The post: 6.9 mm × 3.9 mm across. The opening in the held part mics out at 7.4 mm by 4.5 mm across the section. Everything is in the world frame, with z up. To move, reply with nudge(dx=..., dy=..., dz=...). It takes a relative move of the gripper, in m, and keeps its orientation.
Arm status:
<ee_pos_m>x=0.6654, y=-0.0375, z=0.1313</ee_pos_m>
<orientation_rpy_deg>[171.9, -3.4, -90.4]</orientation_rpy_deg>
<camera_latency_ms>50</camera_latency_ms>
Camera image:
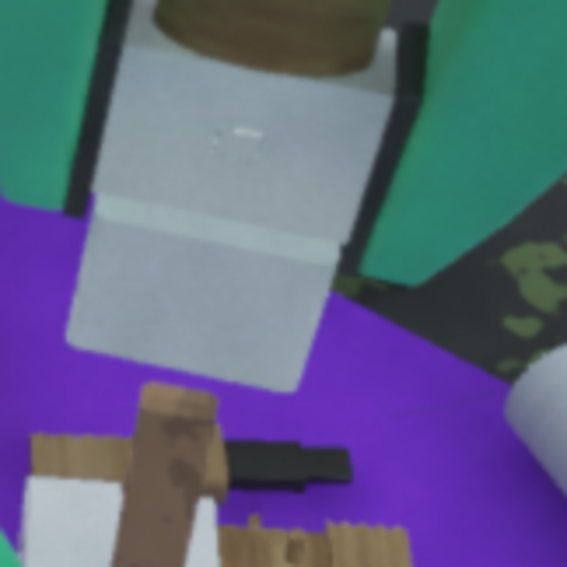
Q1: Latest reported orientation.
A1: [171.9, -3.4, -90.4]
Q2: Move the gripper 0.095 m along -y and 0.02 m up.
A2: nudge(dx=0.0000, dy=-0.0950, dz=0.0200)
